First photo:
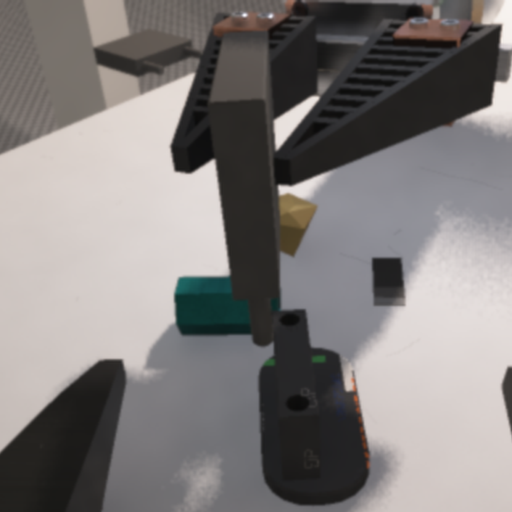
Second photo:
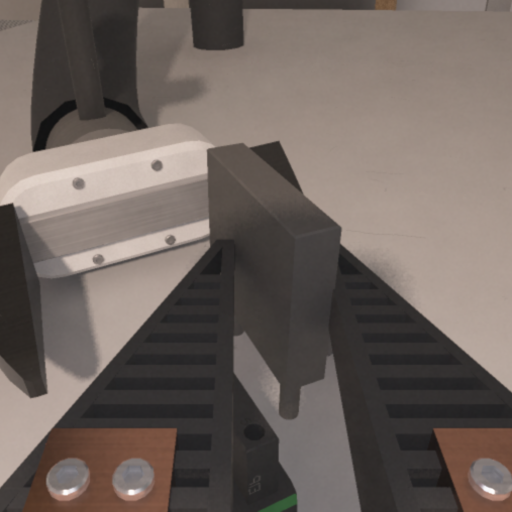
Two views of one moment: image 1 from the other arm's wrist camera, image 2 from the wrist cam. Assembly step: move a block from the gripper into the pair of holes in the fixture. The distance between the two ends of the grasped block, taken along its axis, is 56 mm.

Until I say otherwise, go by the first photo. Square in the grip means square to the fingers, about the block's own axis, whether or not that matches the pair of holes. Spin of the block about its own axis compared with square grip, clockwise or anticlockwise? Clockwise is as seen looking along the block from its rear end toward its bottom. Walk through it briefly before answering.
Across its bottom, its midline runs from (254, 303) to (273, 301)
Square in the fingers, that would run from (255, 300) to (273, 304)
So it's rolled about 24° anticlockwise
Final answer: Anticlockwise

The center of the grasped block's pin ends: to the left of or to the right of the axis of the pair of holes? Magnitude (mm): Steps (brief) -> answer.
Bottom at (264, 302), pair of holes at (293, 358)
Gap along the axis ≈ 12.2 mm
Pushed straight in, it lands at (267, 340)
Its miss has a component of 25.1 px to the left
Scale that way ≈ 3.88 px/mm
Offset = 25.1 / 3.88 = 6.5 mm
Final answer: 6.5 mm left

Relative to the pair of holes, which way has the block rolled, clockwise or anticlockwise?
Clockwise

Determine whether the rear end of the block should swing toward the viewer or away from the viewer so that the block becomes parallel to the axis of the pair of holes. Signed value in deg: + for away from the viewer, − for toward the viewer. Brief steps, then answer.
If it were straight, the block would be seen about 55° from end-on
It's seen about 57° from end-on
Its rear end leans 57 - 55 = 2° away from the viewer, so its bottom points toward the viewer
Final answer: -2

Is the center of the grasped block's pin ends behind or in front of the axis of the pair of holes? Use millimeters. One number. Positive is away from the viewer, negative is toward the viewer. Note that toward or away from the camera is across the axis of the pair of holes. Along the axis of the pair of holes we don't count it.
7.7
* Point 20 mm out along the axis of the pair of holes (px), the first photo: (290, 292)
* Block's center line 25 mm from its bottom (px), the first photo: (255, 209)
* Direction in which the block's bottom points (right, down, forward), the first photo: [0.06, 0.75, 0.66]
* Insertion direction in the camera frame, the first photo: [0.04, 0.73, 0.69]
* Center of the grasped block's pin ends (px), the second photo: (259, 369)
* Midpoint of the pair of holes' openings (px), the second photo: (228, 390)
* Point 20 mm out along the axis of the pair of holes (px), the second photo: (225, 337)
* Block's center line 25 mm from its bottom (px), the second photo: (261, 296)
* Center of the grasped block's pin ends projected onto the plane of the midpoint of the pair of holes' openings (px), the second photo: (260, 400)

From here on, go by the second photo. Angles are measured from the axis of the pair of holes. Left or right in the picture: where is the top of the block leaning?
Right

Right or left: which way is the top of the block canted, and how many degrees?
Right, 2 degrees
